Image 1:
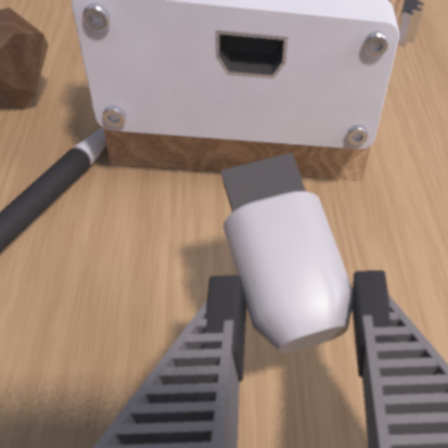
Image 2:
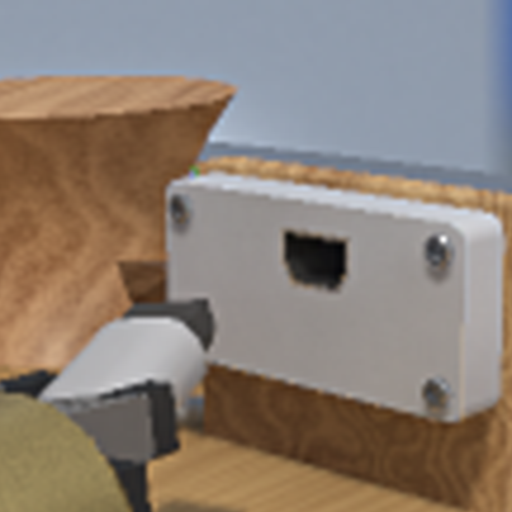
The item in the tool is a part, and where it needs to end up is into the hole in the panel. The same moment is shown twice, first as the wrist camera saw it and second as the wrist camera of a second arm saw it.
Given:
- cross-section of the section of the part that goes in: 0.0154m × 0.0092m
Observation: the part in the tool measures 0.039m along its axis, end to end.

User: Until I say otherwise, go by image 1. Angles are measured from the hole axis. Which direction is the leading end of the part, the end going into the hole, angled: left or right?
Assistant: left
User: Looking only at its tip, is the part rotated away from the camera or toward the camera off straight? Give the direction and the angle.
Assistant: Toward the camera, 17°
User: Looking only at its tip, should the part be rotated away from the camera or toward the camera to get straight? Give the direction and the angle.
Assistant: Away from the camera, 17°
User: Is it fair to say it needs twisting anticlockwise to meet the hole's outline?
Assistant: No
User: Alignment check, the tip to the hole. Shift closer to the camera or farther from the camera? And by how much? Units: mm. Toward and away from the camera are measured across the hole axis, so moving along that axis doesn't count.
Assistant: closer, 4.3 mm
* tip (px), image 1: [257, 172]
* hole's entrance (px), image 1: [251, 55]
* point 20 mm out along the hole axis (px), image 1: [248, 101]
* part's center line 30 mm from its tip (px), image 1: [299, 297]
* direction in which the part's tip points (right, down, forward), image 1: [-0.31, -0.90, 0.30]
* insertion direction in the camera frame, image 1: [-0.03, -0.79, 0.61]
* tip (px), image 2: [178, 323]
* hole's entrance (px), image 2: [315, 261]
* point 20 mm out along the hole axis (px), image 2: [243, 278]
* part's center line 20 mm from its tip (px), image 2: [127, 381]
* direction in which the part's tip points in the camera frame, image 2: [0.49, -0.53, 0.70]
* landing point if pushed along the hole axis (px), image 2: [325, 285]
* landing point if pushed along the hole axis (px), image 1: [261, 72]
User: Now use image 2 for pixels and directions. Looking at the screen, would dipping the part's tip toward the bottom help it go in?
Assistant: Yes
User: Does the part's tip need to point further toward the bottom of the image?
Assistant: Yes
